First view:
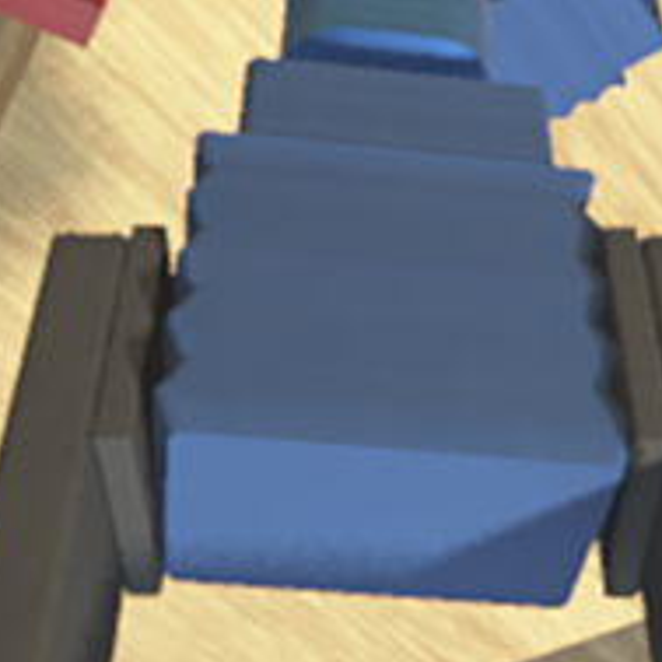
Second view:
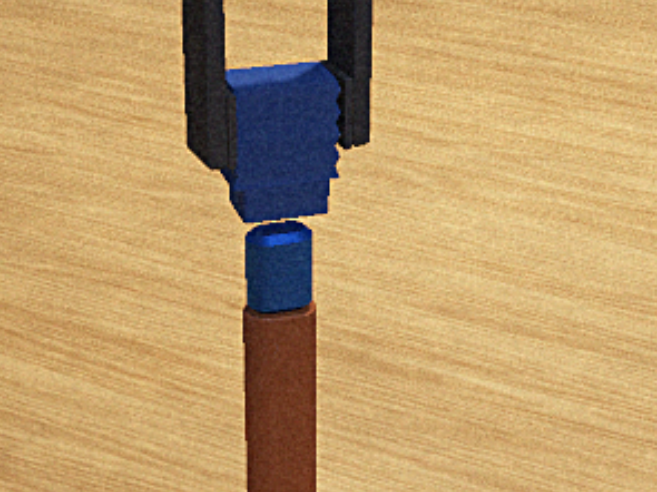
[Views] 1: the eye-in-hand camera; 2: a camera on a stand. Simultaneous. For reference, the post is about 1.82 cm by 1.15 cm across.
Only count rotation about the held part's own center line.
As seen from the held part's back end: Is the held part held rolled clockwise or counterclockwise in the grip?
Clockwise
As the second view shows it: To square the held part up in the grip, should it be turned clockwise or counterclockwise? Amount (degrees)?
Counterclockwise, 7°
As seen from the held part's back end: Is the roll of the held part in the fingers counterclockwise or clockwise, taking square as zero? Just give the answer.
Clockwise
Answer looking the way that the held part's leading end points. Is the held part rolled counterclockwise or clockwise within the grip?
Clockwise
